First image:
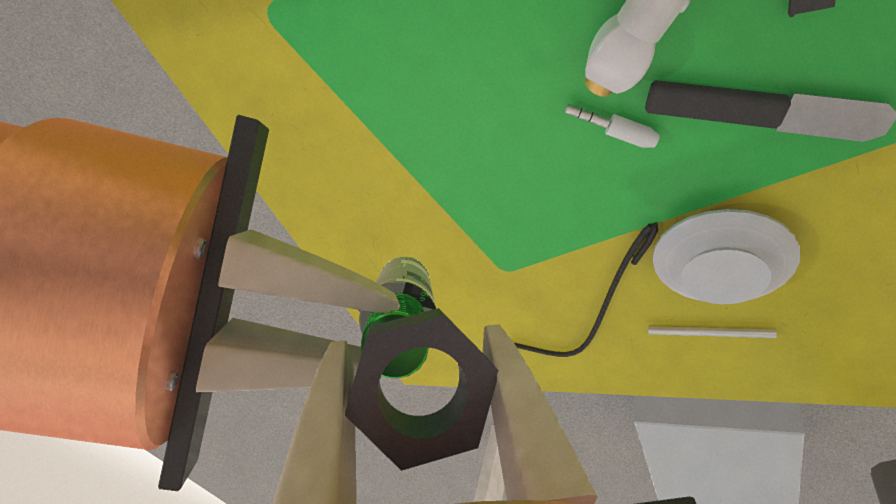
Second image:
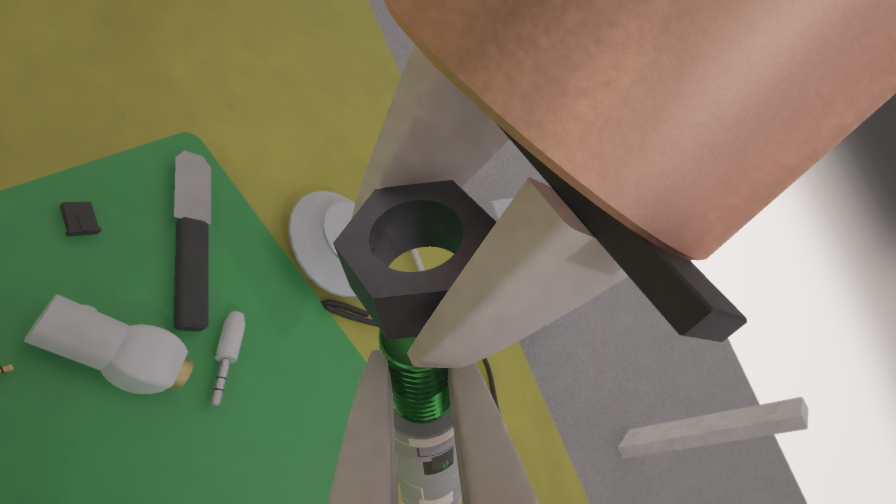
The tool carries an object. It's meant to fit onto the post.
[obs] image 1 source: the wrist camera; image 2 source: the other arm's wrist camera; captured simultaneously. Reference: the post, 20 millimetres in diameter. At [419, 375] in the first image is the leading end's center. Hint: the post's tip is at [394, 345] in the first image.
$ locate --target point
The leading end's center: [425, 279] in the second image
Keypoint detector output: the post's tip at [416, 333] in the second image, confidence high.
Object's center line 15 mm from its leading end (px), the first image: [422, 390]
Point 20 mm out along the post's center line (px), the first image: [391, 366]
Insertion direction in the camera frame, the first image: [-0.06, -0.07, 1.00]
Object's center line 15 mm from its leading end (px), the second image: [417, 239]
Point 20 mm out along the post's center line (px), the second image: [411, 288]
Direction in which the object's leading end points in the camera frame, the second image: [0.08, 0.63, 0.77]
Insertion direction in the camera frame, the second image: [0.00, 0.63, 0.78]
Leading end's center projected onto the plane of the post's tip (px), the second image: [426, 305]
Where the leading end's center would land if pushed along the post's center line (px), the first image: [419, 363]
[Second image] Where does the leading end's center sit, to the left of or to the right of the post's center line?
Right
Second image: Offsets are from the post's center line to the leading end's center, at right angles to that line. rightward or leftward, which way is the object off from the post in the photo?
rightward
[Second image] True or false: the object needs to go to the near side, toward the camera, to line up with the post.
True
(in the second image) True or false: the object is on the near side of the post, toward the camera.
False
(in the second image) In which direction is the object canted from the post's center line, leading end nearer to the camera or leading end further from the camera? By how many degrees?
Nearer, 1 deg
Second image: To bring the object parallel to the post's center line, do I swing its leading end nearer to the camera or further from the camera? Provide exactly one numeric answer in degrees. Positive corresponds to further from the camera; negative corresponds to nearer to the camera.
+1
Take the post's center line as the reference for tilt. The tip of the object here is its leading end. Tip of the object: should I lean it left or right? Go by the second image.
Left.
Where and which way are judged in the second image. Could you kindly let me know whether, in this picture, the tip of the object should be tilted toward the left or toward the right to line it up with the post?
The tip should be tilted toward the left.
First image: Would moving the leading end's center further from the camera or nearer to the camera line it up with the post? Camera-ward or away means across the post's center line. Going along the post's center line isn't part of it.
Nearer
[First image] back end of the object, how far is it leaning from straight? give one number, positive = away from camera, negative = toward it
-4°
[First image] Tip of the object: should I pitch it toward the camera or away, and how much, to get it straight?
Toward, 4°
